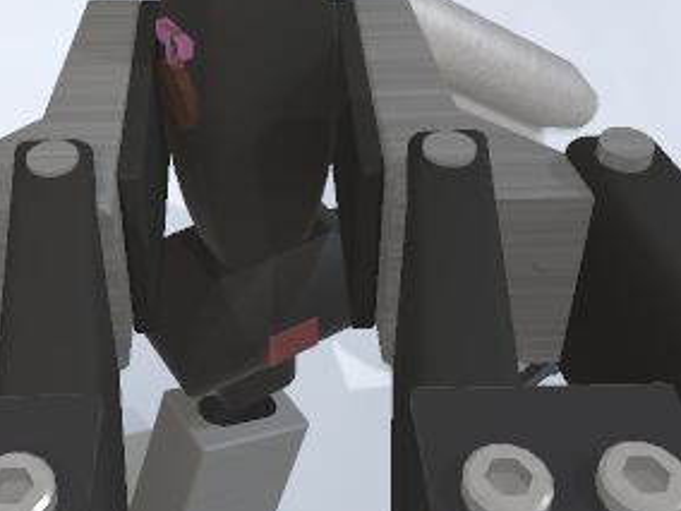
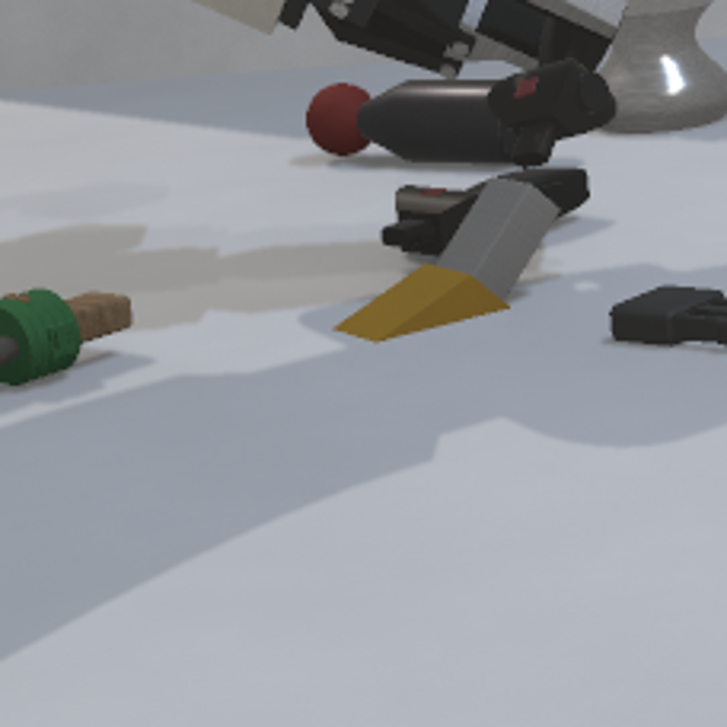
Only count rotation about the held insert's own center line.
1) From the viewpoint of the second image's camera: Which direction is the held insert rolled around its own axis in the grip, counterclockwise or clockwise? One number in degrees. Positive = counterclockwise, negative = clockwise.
-30
